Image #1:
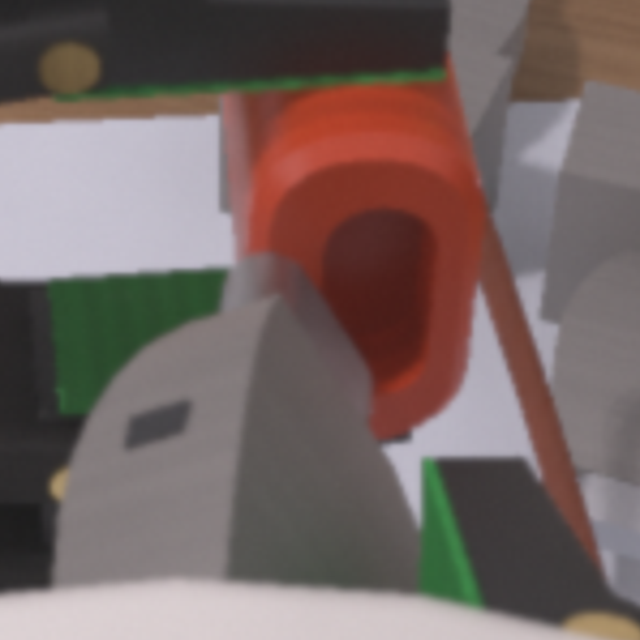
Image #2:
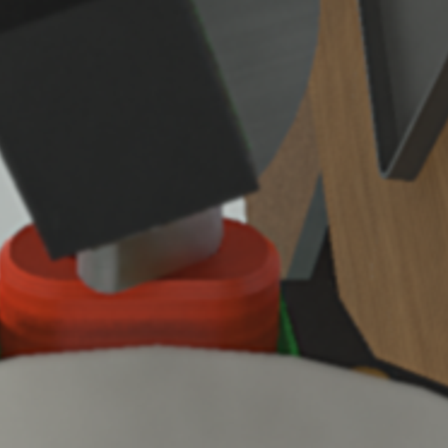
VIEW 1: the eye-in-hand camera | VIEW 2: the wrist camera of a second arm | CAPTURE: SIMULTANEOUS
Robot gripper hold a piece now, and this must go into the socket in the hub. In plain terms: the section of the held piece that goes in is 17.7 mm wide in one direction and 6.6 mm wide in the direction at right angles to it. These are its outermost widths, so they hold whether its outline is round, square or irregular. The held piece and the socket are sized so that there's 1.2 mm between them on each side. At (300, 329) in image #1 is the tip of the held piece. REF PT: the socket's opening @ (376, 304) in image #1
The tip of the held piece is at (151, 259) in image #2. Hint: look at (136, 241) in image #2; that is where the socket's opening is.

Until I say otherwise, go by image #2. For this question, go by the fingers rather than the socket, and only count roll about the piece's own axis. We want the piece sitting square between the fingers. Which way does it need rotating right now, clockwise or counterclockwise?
It needs rotating clockwise, by 30°.

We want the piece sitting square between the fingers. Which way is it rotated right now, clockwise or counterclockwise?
Right now it's rotated counterclockwise, by 30°.

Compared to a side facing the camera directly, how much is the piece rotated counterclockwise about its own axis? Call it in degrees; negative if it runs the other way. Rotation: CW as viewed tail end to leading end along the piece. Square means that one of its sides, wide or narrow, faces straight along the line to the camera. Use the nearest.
31

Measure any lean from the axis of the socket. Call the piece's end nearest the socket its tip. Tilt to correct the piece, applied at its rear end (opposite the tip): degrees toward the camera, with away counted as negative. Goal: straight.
-9°

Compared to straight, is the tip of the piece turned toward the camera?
No

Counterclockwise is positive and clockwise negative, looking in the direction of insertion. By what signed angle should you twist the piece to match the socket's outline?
-30°

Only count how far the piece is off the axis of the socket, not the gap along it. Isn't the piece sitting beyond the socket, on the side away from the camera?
No

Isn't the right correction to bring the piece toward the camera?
No
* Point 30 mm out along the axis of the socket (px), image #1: (424, 605)
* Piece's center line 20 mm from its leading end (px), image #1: (278, 518)
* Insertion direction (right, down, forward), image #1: [-0.01, -0.52, 0.85]
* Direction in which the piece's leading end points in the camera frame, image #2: [0.00, 0.90, 0.43]
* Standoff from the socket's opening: 1.1 mm
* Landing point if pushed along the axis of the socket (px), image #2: (151, 267)
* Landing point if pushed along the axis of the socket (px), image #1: (299, 319)
